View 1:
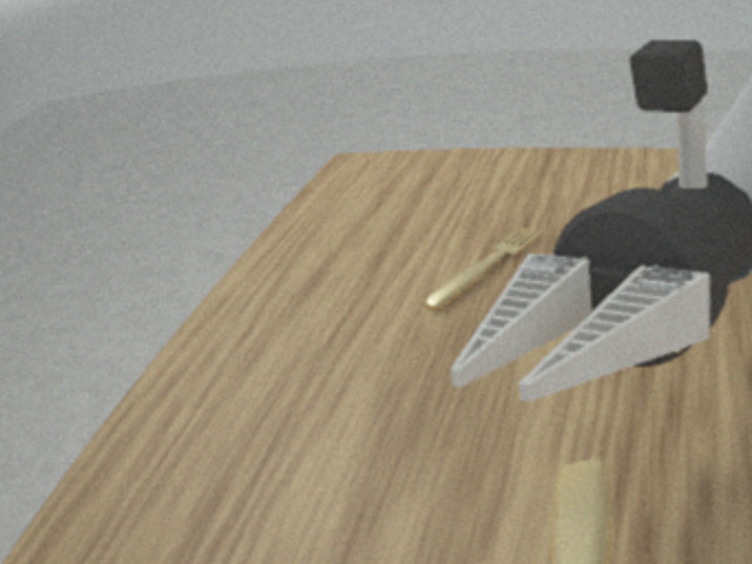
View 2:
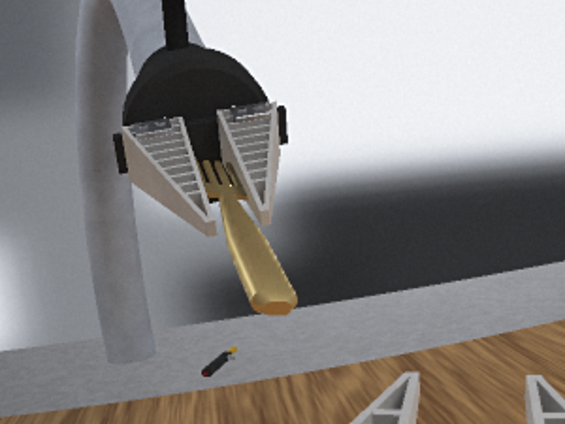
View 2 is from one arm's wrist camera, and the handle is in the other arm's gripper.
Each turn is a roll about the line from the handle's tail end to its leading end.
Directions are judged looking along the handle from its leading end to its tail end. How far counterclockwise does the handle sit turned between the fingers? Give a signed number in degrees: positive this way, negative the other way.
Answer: -16.6
